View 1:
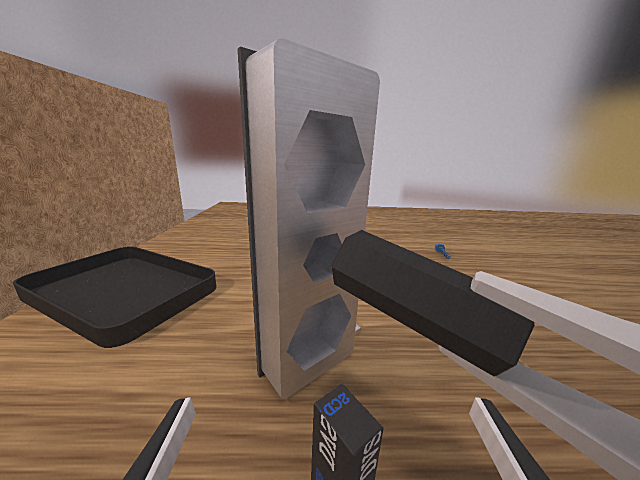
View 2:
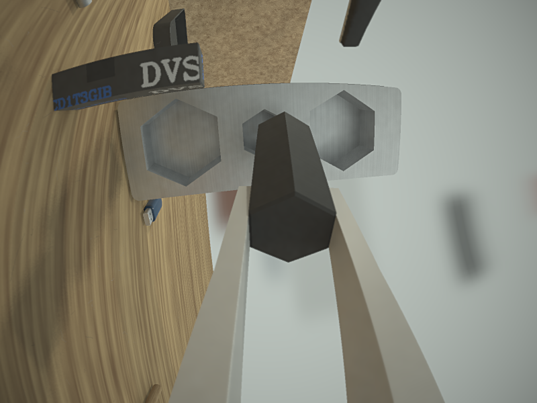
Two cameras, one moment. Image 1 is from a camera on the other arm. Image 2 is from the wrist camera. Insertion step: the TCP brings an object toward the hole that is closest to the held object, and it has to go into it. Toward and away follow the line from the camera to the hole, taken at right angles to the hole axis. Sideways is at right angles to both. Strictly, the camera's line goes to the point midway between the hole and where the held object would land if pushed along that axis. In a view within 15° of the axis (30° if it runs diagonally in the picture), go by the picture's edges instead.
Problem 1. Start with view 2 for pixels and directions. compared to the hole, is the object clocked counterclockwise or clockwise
clockwise

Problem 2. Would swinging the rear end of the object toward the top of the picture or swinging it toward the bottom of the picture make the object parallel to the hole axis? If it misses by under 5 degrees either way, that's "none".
up

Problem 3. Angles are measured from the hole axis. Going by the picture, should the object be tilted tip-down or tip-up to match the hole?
tip-down

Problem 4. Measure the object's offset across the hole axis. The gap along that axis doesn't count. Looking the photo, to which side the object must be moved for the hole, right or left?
Left

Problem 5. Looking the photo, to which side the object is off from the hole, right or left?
Right

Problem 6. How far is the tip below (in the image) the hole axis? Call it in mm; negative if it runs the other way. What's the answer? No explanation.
-0.3

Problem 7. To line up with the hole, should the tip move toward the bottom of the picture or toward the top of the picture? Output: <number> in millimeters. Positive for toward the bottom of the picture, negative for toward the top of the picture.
0.3

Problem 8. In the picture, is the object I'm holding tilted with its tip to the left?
No
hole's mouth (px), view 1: (325, 258)
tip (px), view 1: (346, 256)
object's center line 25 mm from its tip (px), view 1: (379, 272)
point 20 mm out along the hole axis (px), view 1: (344, 267)
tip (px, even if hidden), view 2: (283, 137)
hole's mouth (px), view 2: (265, 135)
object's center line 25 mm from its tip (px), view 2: (284, 153)
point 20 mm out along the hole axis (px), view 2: (270, 138)
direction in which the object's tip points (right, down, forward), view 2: [0.01, -0.60, 0.80]
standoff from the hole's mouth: 20.9 mm
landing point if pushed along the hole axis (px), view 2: (277, 134)
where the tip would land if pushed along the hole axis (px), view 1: (326, 246)

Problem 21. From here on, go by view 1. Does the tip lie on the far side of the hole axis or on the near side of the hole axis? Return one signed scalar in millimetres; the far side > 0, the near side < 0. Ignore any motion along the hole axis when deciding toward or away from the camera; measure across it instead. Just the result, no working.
-4.8

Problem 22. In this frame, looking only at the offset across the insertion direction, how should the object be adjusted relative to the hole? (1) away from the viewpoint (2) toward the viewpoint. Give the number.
1
